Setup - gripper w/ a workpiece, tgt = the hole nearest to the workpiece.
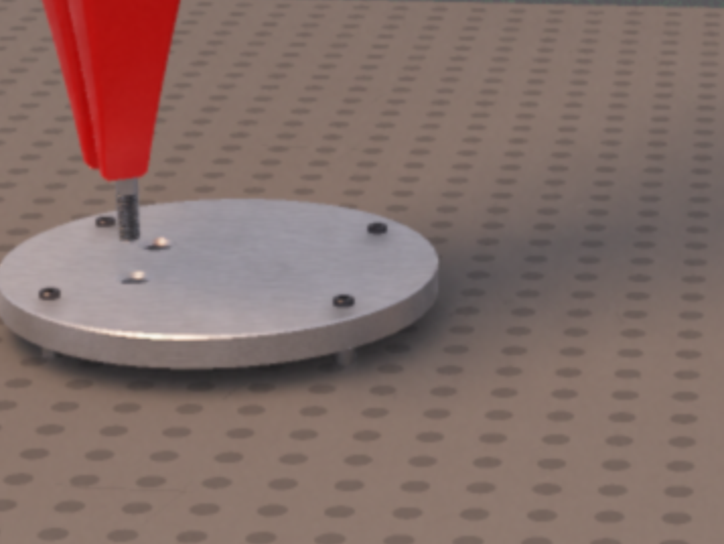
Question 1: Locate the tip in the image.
[129, 239]

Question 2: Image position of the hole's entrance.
[133, 278]

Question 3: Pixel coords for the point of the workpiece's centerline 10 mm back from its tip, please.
[127, 195]

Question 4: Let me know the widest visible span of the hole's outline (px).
30 px

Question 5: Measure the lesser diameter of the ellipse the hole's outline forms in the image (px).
9 px

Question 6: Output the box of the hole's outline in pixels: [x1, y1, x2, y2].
[119, 273, 148, 282]

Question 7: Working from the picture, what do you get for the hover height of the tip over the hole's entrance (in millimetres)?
9.0 mm

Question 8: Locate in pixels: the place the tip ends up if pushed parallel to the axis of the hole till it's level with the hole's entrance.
[131, 278]
